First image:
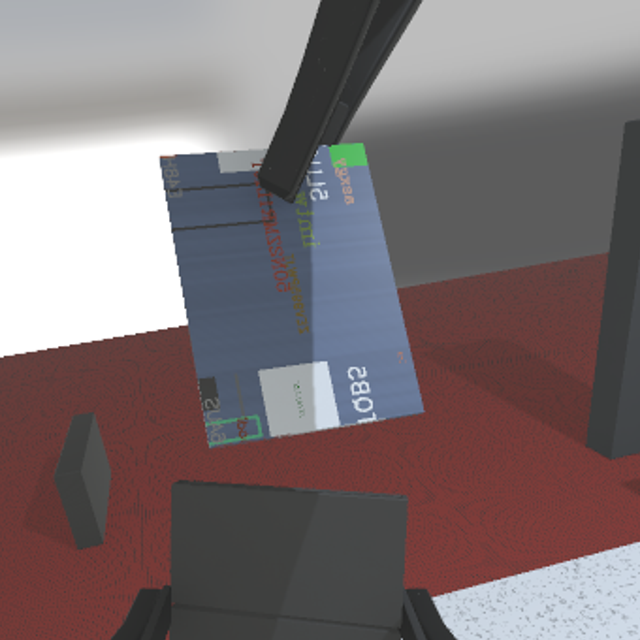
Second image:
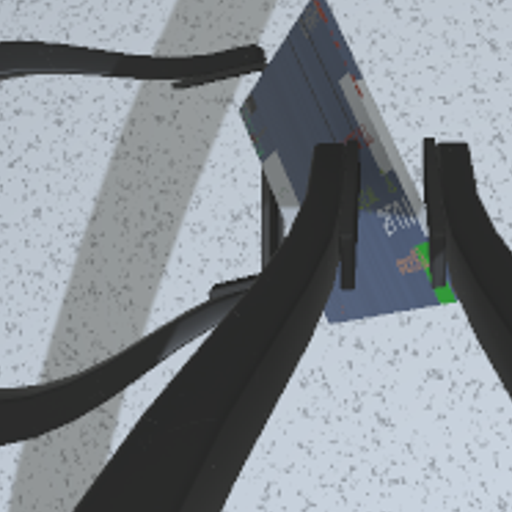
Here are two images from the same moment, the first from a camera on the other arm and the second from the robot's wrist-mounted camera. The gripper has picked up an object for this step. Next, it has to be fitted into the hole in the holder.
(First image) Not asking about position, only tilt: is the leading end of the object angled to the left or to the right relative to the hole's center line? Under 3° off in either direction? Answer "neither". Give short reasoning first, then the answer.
Leading end at (320, 430)
50 mm back along its center line: (284, 251)
If it were straight, that would be at (327, 231)
The difference has a component of 43.2 px to the left
At about 3.83 px/mm, that's 43.2 / 3.83 = 11.3 mm
Its back end leans asin(11.3 / 50) = 13° that way, so its leading end points to the right
So: right

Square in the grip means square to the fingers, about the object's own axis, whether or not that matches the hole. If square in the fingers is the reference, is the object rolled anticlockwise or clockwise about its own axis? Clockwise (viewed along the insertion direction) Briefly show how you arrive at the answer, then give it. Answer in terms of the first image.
Across its leading end, its midline runs from (211, 448) to (421, 413)
Square in the fingers, that would run from (220, 453) to (431, 404)
So it's rolled about 27° anticlockwise
So: anticlockwise

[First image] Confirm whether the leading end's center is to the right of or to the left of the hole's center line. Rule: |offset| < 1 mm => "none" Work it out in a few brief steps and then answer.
Leading end at (320, 430), hole at (287, 488)
Gap along the axis ≈ 15.5 mm
Pushed straight in, it lands at (318, 489)
Its miss has a component of 31.1 px to the right
Scale that way ≈ 3.81 px/mm
Offset = 31.1 / 3.81 = 8.2 mm
So: right

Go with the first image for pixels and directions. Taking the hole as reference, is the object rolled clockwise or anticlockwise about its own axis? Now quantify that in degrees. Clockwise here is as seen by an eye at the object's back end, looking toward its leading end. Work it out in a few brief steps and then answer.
Across its leading end, its midline runs from (211, 448) to (421, 413)
Matched to the hole, that would run from (217, 452) to (431, 405)
So it's rolled about 22° anticlockwise
So: anticlockwise, 22°

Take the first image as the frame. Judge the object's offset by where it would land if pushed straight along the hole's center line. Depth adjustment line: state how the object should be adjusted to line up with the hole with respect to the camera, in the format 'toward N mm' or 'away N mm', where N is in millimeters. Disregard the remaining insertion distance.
toward 1.3 mm

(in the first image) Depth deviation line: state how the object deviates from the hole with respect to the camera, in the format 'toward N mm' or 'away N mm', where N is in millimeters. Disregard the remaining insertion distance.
away 1.3 mm

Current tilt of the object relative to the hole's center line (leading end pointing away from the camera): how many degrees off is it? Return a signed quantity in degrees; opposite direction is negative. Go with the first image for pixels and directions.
-13

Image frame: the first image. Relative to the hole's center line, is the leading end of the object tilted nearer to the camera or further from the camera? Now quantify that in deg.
nearer, 13°

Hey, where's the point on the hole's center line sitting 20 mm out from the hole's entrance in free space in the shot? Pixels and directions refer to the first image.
(289, 412)

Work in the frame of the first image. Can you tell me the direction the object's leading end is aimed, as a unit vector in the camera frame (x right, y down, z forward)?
[0.19, 0.97, -0.13]

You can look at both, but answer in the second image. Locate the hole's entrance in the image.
(274, 175)

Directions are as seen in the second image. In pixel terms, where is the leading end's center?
(285, 211)

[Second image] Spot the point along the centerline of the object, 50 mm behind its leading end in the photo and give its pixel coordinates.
(339, 172)

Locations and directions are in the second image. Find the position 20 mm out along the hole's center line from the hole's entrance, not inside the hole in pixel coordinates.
(275, 182)

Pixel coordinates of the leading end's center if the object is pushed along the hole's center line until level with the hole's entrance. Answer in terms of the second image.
(283, 204)

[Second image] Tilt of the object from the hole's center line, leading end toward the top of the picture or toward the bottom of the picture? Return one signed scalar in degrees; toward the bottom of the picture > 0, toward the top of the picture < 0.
15

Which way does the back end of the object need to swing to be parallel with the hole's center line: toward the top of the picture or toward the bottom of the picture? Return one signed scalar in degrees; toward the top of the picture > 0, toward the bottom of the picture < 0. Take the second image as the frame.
-15
